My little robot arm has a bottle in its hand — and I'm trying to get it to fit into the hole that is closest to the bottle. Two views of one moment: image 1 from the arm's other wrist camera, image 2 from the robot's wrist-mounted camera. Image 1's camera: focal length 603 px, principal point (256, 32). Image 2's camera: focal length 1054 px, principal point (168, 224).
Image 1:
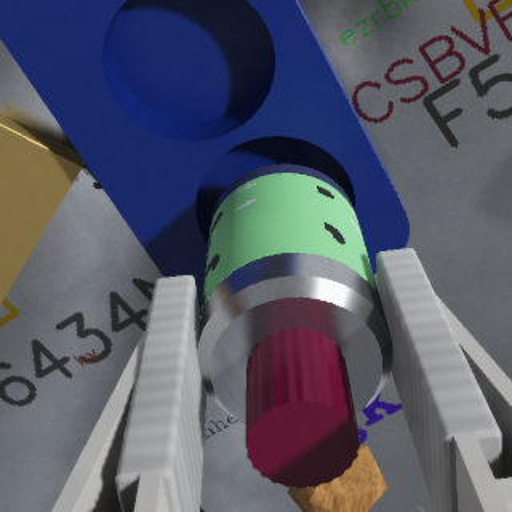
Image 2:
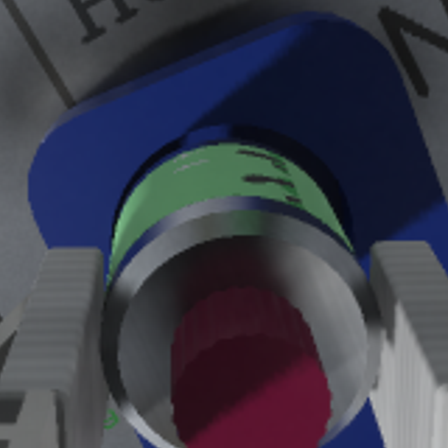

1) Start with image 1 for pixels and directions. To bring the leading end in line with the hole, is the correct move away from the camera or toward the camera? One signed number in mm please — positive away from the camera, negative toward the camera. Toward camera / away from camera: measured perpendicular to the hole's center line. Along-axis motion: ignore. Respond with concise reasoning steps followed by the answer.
Image 1: leading end at (283, 223), hole at (275, 208)
Image 2: leading end at (224, 242), hole at (232, 243)
Let g be the gap along the axis, d the offset away from image 1's camera, and s the offset to the right in image 1
s ≈ 1.3 mm
In image 1 it looks 3.0 mm out along the axis: 0.55 g + 0.84 d - 0.01 s = 3.0
In image 2 it looks -0.4 mm out along the axis: 0.32 g - 0.93 d - 0.17 s = -0.4
Solving: g = 3.4 mm, d = 1.4 mm
Answer: -1.4
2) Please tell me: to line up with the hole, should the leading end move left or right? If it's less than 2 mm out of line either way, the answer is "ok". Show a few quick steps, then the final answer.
Leading end at (283, 223), hole at (275, 208)
Gap along the axis ≈ 3.5 mm
Pushed straight in, it lands at (282, 213)
Its miss has a component of 6.0 px right
Scale that way ≈ 4.73 px/mm
Offset = 6.0 / 4.73 = 1.3 mm
Answer: ok
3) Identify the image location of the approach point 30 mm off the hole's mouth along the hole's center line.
(284, 313)
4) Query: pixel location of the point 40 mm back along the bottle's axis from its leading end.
(297, 388)
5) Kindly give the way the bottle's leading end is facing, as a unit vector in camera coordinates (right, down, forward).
[-0.01, -0.28, 0.96]
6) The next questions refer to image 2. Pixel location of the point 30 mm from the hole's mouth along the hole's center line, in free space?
(246, 326)
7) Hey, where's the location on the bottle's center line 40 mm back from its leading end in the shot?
(245, 367)
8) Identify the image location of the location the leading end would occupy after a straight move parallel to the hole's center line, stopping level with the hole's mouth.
(223, 234)
